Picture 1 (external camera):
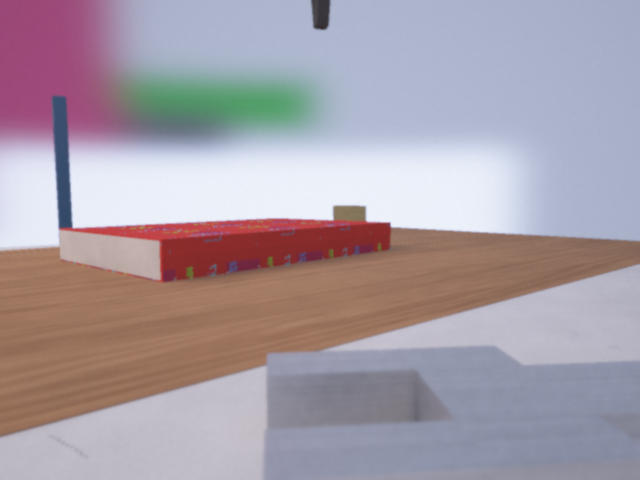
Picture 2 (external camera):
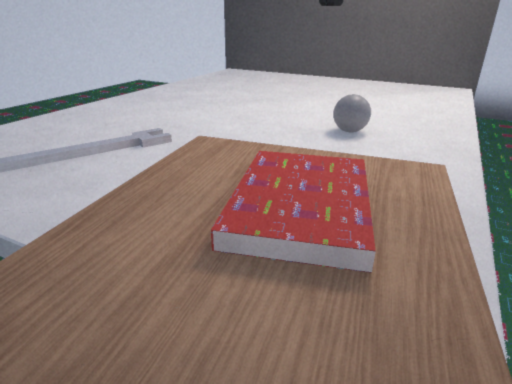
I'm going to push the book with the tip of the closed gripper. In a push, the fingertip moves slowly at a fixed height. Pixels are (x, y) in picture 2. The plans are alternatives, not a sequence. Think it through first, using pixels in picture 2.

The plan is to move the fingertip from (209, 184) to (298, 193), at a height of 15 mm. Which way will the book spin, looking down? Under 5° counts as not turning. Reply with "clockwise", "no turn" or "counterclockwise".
Center of mass: (301, 196)
Looking along the push, its line passes 1 mm left of the center of mass.
That leaves almost no lever to turn it.
Answer: no turn

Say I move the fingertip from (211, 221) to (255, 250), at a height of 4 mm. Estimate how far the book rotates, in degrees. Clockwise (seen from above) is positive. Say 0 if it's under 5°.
Center of mass: (301, 196)
Looking along the push, its line passes 98 mm right of the center of mass.
Pushing on the right turns it counterclockwise.
Answer: -20

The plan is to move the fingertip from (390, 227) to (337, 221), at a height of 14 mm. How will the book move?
Center of mass: (301, 196)
Looking along the push, its line passes 50 mm left of the center of mass.
Pushing on the left turns it clockwise.
Answer: It slides, and turns clockwise by about 15° (seen from above).

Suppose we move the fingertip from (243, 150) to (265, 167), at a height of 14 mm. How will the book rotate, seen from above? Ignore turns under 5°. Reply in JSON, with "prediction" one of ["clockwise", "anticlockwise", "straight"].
Center of mass: (301, 196)
Looking along the push, its line passes 1 mm right of the center of mass.
The fingertip meets that side 52° from head-on, so it slides along it, and the force ends up left of the center of mass.
That turns it clockwise.
Answer: {"prediction": "clockwise"}

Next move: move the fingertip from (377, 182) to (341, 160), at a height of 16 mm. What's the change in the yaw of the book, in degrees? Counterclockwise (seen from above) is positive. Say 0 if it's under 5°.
Center of mass: (301, 196)
Looking along the push, its line passes 96 mm right of the center of mass.
Pushing on the right turns it counterclockwise.
Answer: 14
